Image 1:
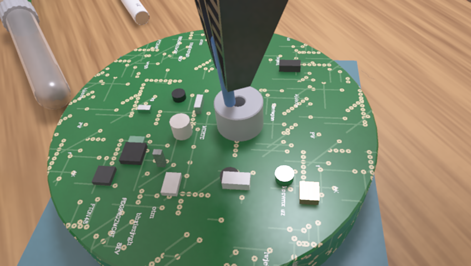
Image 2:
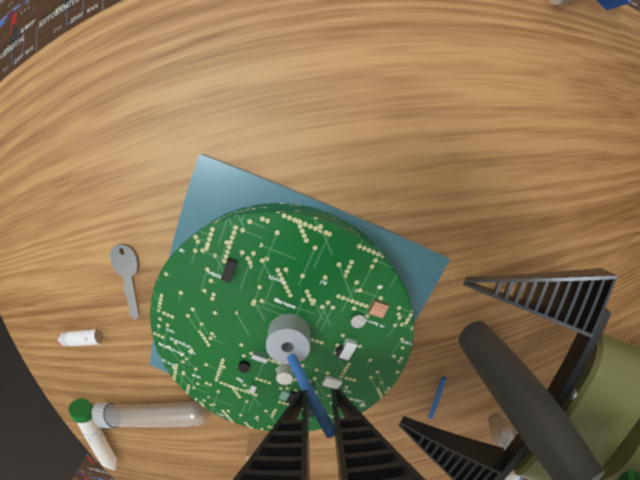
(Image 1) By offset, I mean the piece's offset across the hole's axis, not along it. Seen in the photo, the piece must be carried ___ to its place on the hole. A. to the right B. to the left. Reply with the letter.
A
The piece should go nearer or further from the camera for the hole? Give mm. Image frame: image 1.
Further, 2.3 mm.
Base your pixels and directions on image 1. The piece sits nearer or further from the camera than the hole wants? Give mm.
Nearer, 2.3 mm.
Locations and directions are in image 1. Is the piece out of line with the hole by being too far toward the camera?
Yes
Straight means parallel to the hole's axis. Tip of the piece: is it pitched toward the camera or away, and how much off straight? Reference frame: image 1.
Away, 21.3°
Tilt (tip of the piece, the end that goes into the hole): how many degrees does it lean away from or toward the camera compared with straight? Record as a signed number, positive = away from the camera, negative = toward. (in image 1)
21.3°
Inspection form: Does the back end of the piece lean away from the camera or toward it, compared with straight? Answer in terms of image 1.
The back end leans 21.3° toward the camera.
